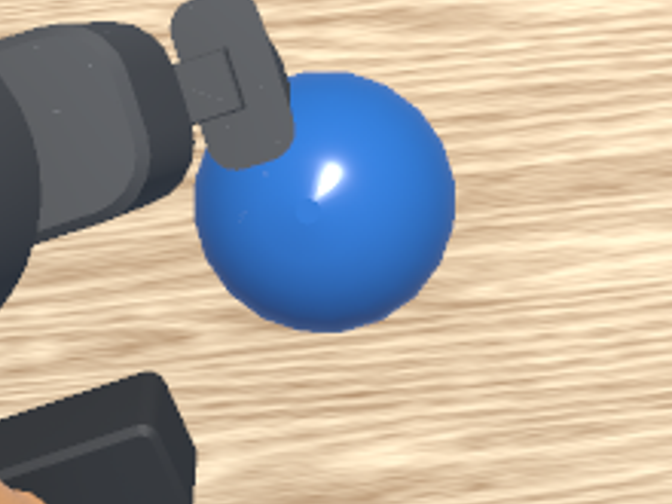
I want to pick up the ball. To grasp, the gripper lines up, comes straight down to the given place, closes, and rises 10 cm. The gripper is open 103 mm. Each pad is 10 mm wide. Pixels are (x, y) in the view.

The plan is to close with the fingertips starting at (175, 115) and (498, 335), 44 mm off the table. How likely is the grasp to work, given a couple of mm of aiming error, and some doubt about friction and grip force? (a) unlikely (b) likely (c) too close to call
b
